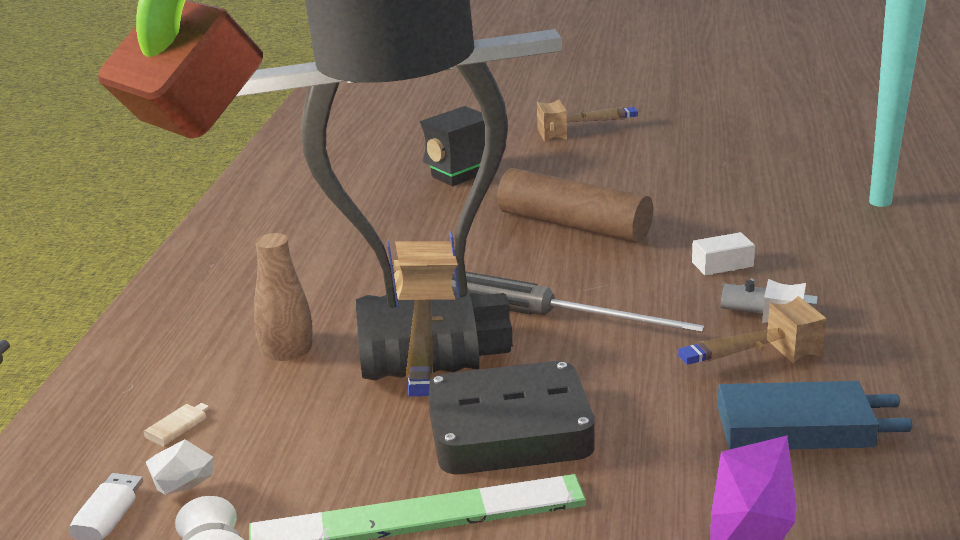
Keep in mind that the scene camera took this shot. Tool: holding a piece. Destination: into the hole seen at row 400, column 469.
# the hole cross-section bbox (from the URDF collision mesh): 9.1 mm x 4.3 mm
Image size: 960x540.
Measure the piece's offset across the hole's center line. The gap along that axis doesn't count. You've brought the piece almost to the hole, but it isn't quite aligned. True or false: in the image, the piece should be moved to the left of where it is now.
False

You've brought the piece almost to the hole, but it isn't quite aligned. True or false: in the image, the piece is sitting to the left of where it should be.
True

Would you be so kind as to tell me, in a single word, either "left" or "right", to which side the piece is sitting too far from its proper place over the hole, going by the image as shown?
left

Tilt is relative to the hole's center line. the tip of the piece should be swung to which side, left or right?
right
